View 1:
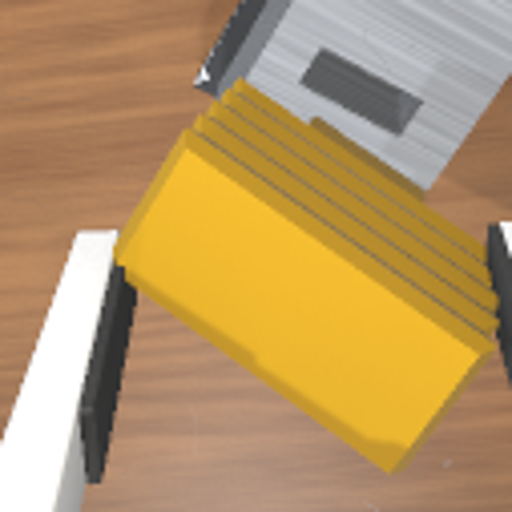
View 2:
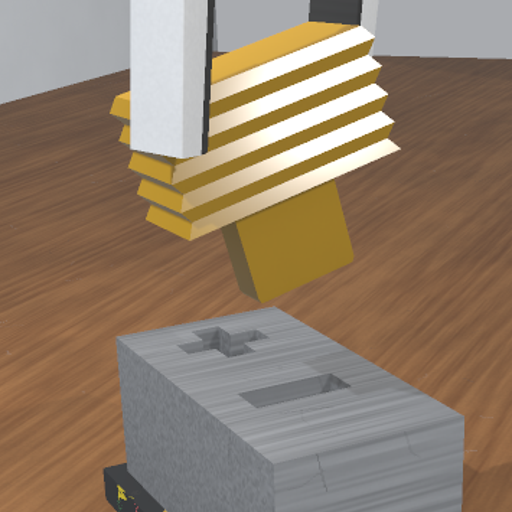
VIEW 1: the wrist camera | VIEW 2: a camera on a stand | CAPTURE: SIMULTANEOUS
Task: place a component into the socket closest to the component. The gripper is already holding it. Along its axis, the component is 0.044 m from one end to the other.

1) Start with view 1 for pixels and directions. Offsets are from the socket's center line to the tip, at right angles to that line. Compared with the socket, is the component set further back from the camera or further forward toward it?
Further back
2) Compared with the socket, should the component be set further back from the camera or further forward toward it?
Further forward
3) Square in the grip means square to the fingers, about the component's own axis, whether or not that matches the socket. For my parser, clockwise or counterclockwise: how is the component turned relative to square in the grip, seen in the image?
clockwise
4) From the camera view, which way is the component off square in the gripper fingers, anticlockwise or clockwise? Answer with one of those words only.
clockwise
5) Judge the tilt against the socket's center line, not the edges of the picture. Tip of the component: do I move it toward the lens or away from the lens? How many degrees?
Toward the lens, 9°
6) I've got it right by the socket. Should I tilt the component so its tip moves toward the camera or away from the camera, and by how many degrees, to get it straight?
Tip toward the camera, 9°
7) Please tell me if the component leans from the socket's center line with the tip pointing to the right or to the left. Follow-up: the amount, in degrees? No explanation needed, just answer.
11 deg right
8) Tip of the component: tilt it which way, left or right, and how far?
11° to the left
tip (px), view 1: (357, 171)
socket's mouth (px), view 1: (361, 92)
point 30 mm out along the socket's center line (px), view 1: (360, 178)
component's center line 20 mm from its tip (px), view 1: (331, 224)
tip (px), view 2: (298, 278)
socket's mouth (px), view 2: (294, 390)
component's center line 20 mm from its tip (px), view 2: (271, 184)
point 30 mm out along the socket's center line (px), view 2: (291, 251)
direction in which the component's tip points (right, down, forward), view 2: [0.26, 0.85, 0.46]
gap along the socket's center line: 25 mm
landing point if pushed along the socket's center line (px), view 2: (301, 392)
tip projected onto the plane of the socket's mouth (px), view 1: (358, 101)
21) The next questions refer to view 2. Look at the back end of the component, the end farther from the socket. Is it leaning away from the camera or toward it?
Toward it
